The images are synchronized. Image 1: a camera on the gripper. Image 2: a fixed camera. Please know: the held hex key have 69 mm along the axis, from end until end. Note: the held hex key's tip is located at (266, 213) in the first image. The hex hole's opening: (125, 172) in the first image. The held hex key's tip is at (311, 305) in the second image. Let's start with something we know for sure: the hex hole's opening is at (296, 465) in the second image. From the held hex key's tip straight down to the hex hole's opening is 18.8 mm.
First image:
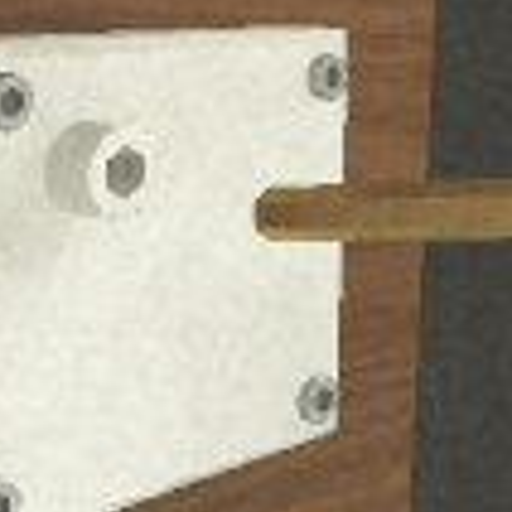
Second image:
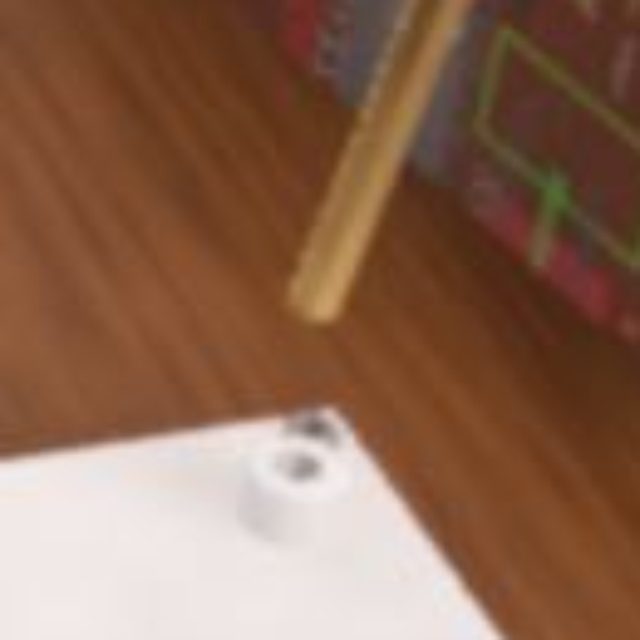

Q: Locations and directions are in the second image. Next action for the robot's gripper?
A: Swing the held hex key's back end 9° to the left and 2° further from the camera, pivoting on its tip. Shift the held hex key 1.7 mm to the right and 1.4 mm further from the camera. Then slide it straight in.
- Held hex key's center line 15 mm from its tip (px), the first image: (404, 210)
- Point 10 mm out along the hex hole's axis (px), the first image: (197, 181)
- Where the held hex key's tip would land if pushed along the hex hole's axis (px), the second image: (276, 470)
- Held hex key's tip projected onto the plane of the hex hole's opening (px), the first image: (126, 194)
